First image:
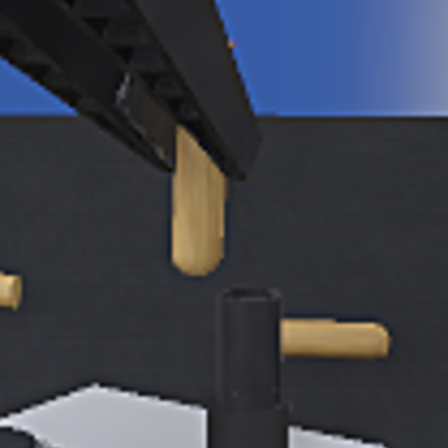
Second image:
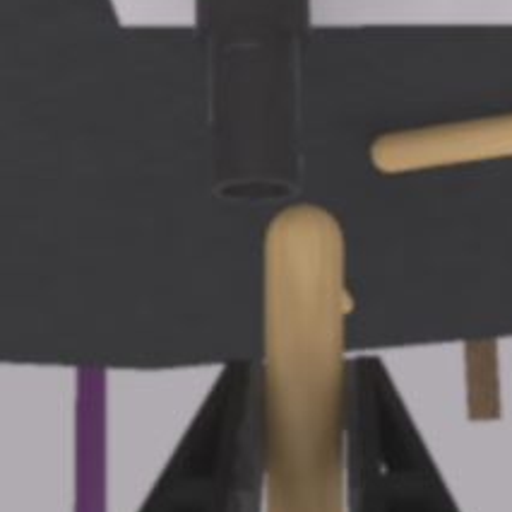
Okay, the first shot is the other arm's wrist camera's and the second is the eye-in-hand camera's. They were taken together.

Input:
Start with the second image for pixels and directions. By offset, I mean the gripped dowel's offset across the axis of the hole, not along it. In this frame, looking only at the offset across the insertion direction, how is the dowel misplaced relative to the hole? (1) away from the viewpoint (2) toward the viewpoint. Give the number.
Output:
2
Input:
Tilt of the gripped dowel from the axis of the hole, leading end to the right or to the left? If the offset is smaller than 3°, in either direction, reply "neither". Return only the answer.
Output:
neither
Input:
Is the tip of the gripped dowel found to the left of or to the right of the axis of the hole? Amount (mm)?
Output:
6.5 mm right
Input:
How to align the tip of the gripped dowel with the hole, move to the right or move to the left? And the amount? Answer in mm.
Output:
6.5 mm left
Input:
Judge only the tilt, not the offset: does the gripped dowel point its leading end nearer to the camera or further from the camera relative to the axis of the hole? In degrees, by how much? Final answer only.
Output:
2° nearer
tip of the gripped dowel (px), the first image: [195, 275]
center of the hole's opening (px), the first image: [250, 293]
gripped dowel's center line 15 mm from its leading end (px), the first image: [199, 200]
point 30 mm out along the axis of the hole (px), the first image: [253, 146]
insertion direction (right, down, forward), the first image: [-0.02, 0.98, 0.21]
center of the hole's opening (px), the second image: [256, 191]
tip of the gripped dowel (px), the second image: [304, 206]
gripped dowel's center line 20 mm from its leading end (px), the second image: [304, 359]
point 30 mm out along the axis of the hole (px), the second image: [260, 404]
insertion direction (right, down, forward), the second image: [-0.03, -0.99, 0.16]
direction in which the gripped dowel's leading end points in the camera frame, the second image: [-0.01, -0.99, 0.13]
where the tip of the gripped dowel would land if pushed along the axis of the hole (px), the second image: [303, 170]
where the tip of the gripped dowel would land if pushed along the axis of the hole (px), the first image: [195, 298]
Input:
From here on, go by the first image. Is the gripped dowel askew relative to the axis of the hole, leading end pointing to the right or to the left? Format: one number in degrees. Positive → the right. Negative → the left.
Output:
-2
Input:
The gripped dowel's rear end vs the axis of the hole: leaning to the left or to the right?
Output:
right
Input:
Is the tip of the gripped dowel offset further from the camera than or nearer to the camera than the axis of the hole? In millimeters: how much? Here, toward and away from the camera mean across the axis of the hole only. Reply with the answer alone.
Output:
5.0 mm nearer
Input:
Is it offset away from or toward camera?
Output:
Toward
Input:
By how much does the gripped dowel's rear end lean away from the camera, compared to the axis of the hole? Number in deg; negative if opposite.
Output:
1
